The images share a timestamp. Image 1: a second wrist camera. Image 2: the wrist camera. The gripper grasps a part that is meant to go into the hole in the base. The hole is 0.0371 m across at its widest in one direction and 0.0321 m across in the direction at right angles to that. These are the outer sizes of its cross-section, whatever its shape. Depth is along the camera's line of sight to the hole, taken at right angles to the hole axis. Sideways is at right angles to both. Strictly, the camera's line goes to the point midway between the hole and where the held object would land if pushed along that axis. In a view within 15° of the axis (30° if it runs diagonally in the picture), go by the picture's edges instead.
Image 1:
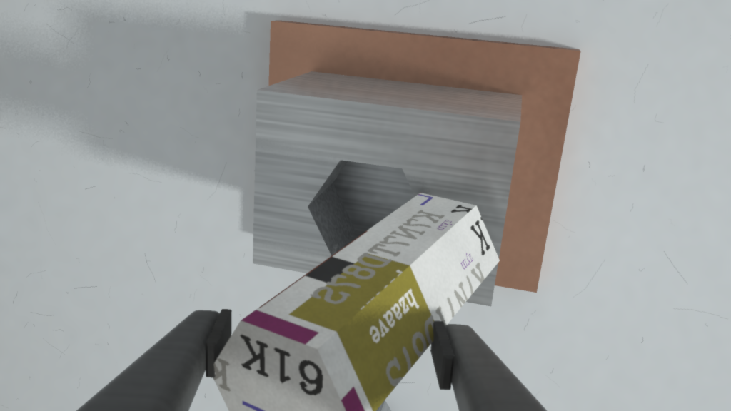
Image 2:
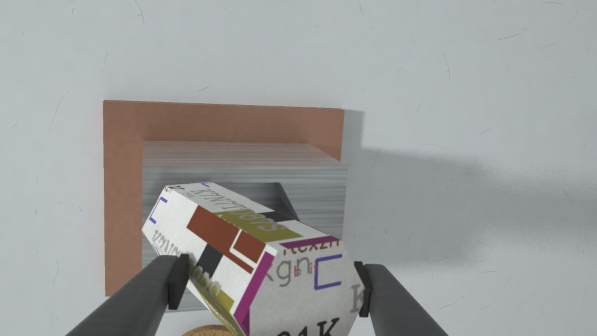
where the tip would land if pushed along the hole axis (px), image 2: (187,218)
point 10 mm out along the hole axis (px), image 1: (358,227)
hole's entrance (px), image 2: (253,224)
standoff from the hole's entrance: 6.4 mm
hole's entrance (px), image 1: (366,215)
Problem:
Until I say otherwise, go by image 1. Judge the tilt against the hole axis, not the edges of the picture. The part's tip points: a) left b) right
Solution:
b
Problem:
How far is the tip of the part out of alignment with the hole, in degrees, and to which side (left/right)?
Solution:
13 degrees, right
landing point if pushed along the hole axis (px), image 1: (446,237)
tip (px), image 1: (443,245)
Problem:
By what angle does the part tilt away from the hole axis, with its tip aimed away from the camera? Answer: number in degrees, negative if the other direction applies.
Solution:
-9
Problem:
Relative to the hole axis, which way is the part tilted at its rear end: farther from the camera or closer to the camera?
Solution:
farther
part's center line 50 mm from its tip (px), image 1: (355,328)
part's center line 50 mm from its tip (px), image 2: (252,268)
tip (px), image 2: (189,223)
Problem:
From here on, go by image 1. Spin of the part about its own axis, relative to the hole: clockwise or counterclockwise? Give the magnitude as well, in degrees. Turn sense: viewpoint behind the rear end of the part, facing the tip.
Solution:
counterclockwise, 1 degree
